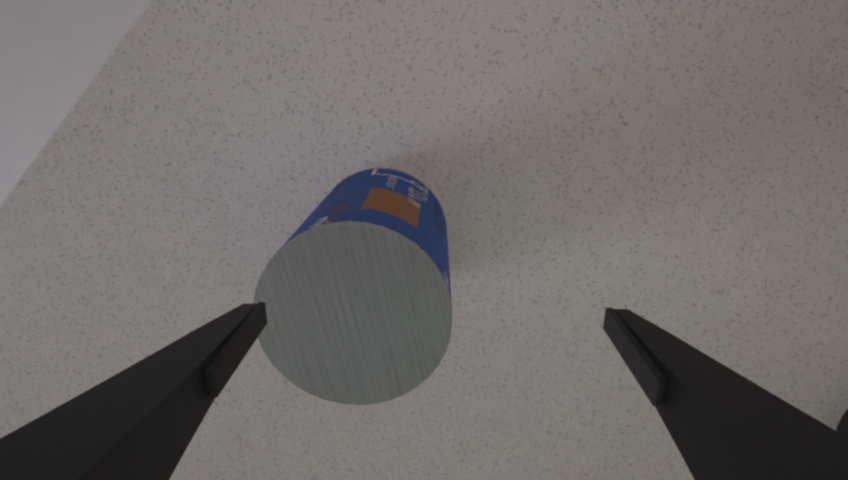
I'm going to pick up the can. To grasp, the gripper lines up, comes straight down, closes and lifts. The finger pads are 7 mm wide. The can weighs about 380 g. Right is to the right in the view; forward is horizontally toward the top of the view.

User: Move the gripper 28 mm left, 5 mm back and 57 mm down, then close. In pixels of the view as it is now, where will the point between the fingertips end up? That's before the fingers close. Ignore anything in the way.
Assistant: (365, 260)

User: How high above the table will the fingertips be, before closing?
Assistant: 85 mm

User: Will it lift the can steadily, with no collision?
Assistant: Yes

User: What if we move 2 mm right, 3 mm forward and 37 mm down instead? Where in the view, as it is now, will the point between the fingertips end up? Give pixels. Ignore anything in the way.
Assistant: (440, 260)

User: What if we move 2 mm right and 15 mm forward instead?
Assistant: (440, 268)

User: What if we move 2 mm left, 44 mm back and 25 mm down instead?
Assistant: (428, 389)

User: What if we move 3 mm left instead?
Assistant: (423, 314)
